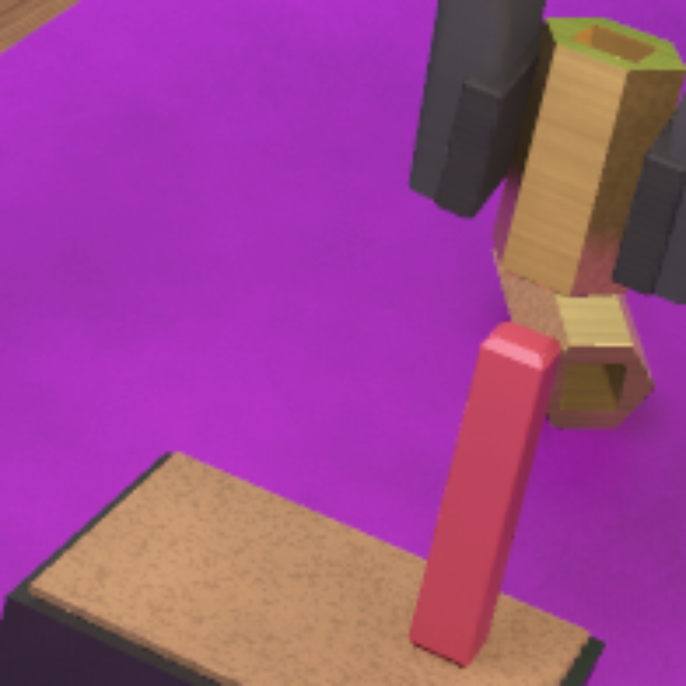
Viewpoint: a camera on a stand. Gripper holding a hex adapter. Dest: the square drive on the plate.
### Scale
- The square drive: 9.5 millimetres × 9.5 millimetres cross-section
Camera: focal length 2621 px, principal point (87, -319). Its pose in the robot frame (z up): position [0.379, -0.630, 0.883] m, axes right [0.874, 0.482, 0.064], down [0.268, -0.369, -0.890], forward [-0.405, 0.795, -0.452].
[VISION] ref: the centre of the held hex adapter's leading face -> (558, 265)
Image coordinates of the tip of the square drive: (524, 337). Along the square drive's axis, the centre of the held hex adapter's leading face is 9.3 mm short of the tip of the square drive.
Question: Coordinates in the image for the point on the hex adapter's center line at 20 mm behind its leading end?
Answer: (591, 136)
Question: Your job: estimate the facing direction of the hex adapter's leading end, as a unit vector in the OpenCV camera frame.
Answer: [-0.19, 0.96, 0.22]
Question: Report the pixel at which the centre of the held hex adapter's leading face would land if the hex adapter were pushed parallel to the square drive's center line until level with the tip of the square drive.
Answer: (543, 325)
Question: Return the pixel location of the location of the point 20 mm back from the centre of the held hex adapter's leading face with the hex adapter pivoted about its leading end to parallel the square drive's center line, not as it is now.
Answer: (591, 136)
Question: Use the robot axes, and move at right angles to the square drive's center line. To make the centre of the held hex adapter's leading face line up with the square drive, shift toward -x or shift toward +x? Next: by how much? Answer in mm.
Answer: 0.9 mm -x
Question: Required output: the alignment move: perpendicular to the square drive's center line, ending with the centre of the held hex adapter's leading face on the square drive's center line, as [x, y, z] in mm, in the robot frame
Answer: [-0.9, -6.0, 1.7]
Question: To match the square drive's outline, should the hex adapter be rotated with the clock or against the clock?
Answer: against
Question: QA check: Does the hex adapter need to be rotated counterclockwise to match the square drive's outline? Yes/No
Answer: Yes
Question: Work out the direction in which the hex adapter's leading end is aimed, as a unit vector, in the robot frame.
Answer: [0.00, -0.27, -0.96]
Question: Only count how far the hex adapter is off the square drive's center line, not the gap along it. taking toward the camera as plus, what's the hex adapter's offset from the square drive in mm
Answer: -5.9 mm
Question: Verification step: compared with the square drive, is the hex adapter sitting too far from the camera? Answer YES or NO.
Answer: YES
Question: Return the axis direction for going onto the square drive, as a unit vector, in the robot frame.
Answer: [0.00, -0.27, -0.96]
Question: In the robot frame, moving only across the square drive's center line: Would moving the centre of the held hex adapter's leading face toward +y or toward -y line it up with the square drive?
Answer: -y
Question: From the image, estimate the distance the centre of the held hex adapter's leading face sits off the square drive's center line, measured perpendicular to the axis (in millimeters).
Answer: 6.3
